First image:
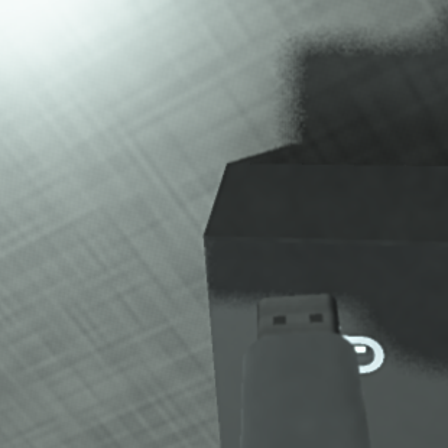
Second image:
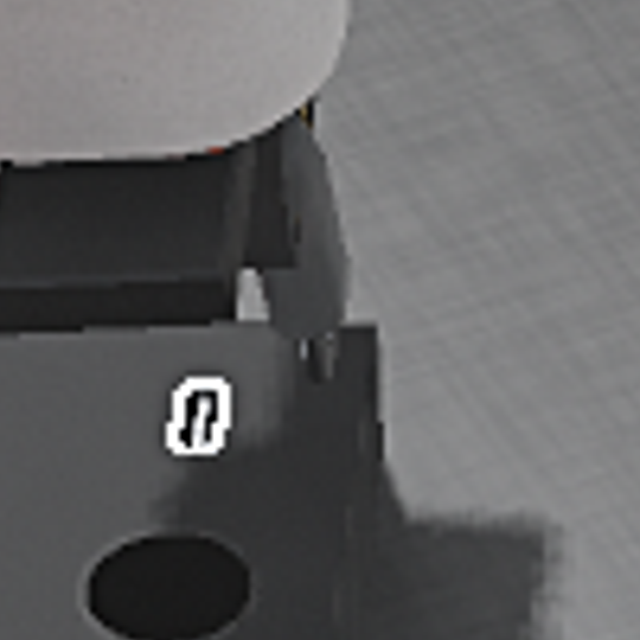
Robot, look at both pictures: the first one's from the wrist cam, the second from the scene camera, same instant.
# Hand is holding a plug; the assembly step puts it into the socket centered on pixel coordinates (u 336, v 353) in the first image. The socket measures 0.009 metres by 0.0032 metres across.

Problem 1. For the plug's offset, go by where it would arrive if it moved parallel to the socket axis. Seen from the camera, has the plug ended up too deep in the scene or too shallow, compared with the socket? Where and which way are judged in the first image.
Too shallow
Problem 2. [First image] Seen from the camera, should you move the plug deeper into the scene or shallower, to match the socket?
Deeper
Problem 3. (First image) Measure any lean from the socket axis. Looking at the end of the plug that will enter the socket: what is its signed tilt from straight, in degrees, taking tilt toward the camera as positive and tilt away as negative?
5.6°
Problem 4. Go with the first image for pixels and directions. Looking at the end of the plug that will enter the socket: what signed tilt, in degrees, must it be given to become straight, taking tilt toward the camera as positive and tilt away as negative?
-5.6°
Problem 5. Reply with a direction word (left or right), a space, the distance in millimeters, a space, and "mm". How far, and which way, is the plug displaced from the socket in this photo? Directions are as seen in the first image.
left 4.6 mm
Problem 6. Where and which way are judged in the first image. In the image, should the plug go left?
No
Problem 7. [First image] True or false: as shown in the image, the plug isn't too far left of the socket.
False
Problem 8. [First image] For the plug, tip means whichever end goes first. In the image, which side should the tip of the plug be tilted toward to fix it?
Right
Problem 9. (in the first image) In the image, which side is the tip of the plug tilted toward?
Left
